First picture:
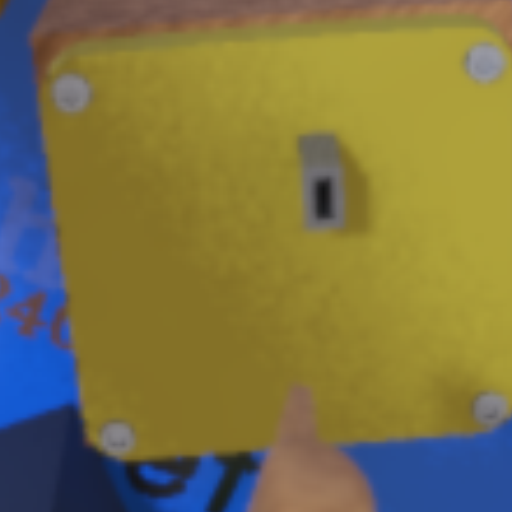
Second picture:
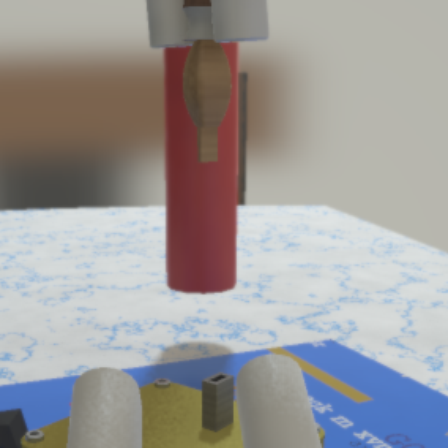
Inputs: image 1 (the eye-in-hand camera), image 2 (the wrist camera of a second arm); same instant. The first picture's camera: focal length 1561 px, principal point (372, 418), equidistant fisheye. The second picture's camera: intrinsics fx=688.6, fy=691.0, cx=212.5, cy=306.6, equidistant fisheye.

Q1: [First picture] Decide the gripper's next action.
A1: Tilt the held workpiece's rear end 3.0 degrees toward the camera, pivoting on its tip. Twist it 20.3 degrees counterclockwise, as seen from its rear end. Move the held workpiece 6.3 mm right and 2.2 mm away from the camera. Then slide it straight in.

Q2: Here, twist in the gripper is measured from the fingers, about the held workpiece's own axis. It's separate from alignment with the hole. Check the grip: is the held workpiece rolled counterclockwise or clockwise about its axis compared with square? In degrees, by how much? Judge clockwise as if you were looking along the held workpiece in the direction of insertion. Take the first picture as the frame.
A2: Unclear from this view: probably between 41.0 degrees clockwise and 11.0 degrees clockwise. A closer look or another angle would help.

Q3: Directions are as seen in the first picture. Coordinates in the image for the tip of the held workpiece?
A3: (294, 407)

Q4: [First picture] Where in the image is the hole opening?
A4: (323, 198)

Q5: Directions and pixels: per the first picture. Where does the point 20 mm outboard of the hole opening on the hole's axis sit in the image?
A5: (330, 251)

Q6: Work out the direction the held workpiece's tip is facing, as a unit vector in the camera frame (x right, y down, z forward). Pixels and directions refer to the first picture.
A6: [-0.09, -0.53, 0.85]

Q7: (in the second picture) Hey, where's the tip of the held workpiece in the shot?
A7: (207, 161)

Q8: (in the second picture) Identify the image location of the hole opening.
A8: (218, 378)

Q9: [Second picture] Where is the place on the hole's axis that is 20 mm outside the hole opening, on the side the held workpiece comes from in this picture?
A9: (219, 317)

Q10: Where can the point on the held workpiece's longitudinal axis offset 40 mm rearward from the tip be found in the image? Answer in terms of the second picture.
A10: (206, 29)

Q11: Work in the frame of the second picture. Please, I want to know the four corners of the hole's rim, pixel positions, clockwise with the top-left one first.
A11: (209, 380), (221, 374), (227, 376), (215, 381)

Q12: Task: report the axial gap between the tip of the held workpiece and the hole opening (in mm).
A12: 67.2 mm

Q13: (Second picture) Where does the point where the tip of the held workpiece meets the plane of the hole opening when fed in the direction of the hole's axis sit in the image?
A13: (206, 372)

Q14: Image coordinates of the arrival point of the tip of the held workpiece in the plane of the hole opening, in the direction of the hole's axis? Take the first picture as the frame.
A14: (279, 189)
